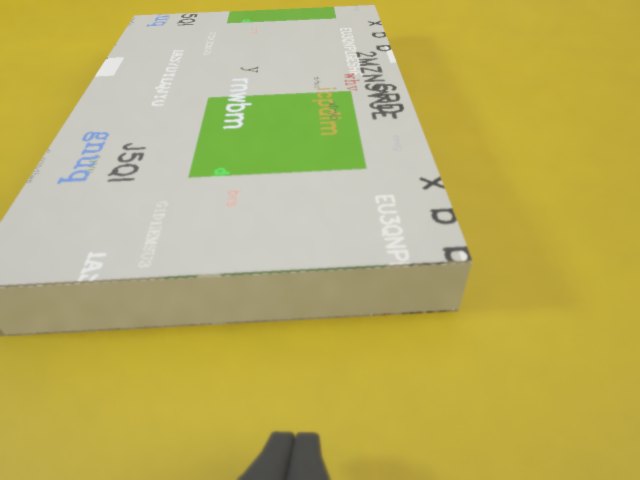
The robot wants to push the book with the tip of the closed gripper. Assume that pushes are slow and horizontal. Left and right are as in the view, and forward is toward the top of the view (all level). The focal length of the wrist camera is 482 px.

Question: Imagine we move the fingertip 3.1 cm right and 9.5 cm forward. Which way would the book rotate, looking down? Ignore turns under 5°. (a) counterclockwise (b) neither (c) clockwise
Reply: a

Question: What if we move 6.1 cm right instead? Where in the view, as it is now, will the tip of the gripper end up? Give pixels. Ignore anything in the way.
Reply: (573, 435)

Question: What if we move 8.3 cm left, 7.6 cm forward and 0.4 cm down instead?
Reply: (63, 228)
